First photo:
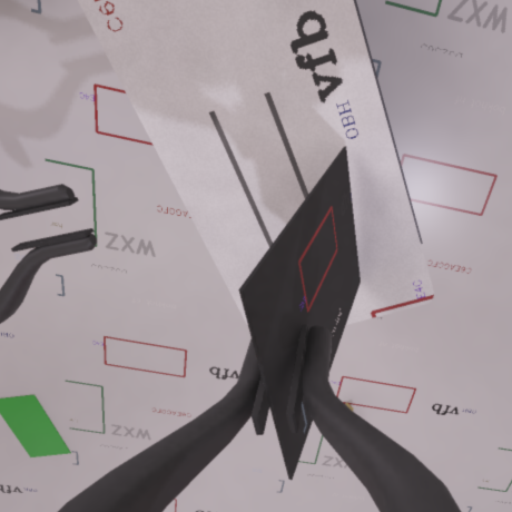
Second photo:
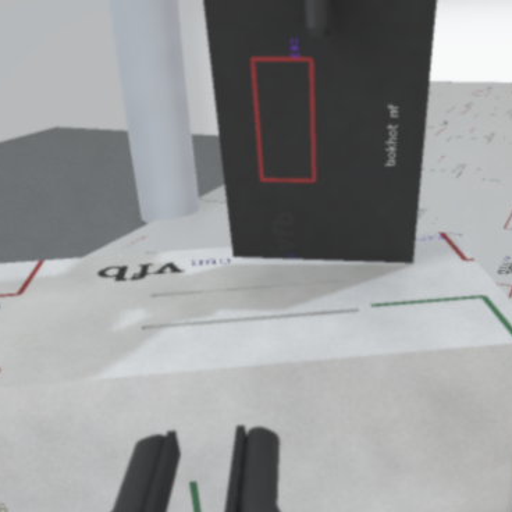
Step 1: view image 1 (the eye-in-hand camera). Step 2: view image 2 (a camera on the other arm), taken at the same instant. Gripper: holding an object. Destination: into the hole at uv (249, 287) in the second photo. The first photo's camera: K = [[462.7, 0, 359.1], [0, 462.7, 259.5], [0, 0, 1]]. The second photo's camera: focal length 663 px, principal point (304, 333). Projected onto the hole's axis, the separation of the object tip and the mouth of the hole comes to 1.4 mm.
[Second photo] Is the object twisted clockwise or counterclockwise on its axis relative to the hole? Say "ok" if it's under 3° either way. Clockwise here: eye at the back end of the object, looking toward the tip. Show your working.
Across its tip, its midline runs from (237, 257) to (408, 262)
Matched to the hole, that would run from (236, 267) to (406, 252)
So it's rolled about 12° clockwise
So: clockwise
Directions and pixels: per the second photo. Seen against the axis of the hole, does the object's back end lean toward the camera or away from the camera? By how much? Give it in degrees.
toward, 12°
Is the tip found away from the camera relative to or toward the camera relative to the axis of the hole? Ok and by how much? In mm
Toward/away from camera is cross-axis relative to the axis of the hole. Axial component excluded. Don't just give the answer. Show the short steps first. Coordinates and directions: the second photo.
The second photo: tip at (322, 260), hole at (249, 287)
The first photo: tip at (353, 219), hole at (297, 172)
Let g be the gap along the axis, d the offset away from the second photo's camera, and s the offset to the right in the second photo
s ≈ 21.3 mm
In the second photo it looks 6.6 mm out along the axis: 0.92 g + 0.4 d - 0.02 s = 6.6
In the first photo it looks 24.3 mm across the axis (right is positive): 0.8 d + 0.6 s = 24.3
Solving: g = 1.4 mm, d = 14.4 mm
So: away, 14.4 mm
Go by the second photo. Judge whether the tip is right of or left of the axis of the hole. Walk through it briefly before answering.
Tip at (322, 260), hole at (249, 287)
Gap along the axis ≈ 1.4 mm
Pushed straight in, it lands at (322, 264)
Its miss has a component of 73.5 px right
Scale that way ≈ 3.45 px/mm
Offset = 73.5 / 3.45 = 21.3 mm
So: right
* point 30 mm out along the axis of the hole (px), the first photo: (286, 203)
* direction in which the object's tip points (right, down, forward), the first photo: [0.19, -0.51, 0.84]
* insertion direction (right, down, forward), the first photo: [-0.01, -0.47, 0.88]
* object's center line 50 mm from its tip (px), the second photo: (319, 92)
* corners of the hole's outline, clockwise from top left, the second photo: (151, 294), (345, 279), (346, 281), (151, 297)
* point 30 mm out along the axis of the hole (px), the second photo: (240, 181)
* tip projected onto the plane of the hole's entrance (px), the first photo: (353, 217)
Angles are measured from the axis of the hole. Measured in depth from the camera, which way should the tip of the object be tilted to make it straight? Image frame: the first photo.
Away from the camera
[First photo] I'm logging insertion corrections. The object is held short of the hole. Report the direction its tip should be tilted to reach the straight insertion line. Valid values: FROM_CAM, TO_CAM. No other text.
FROM_CAM
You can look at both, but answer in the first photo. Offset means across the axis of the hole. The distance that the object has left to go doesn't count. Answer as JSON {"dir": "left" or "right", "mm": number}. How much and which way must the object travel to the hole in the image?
{"dir": "left", "mm": 22.0}
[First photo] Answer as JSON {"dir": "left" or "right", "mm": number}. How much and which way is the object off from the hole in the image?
{"dir": "right", "mm": 22.0}
